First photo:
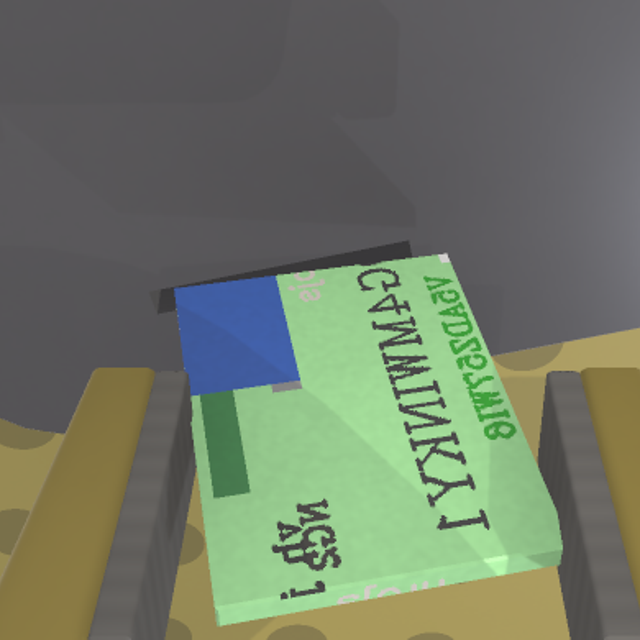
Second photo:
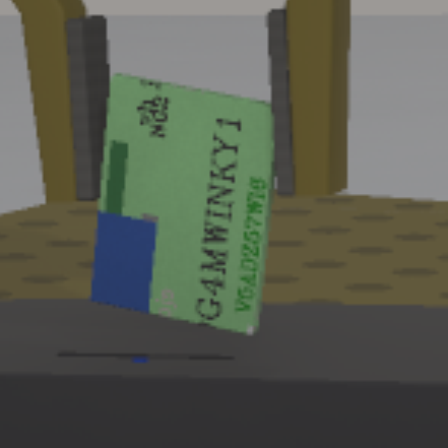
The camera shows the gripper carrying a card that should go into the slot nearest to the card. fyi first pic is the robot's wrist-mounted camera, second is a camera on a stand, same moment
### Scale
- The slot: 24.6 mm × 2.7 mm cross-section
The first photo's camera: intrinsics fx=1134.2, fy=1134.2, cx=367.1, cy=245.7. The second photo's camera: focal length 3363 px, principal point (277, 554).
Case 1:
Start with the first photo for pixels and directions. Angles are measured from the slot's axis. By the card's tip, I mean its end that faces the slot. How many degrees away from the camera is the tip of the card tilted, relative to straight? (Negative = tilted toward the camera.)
-4.8°
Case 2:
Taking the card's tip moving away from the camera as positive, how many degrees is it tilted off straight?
-4.8°
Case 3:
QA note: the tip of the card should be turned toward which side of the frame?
Right
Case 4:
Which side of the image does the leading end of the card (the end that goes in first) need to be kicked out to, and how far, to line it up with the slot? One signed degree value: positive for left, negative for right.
-8.6°
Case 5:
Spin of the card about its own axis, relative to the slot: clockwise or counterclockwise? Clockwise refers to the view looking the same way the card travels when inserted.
Clockwise
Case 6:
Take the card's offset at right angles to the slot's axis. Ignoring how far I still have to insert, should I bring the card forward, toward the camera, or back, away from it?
I should bring it back.
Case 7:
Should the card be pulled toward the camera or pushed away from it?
pushed
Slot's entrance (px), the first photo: (281, 277)
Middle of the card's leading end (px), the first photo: (313, 278)
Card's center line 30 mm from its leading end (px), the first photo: (390, 561)
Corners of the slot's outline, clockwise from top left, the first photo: (148, 291), (408, 240), (413, 263), (157, 314)
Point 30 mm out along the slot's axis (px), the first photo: (281, 523)
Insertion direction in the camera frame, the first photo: [-0.06, -0.56, 0.83]
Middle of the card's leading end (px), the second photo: (173, 316)
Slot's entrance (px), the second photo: (145, 356)
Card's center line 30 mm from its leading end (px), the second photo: (195, 104)
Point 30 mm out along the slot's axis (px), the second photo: (142, 137)
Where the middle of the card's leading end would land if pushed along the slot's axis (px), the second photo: (173, 352)
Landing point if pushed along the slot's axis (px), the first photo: (311, 246)
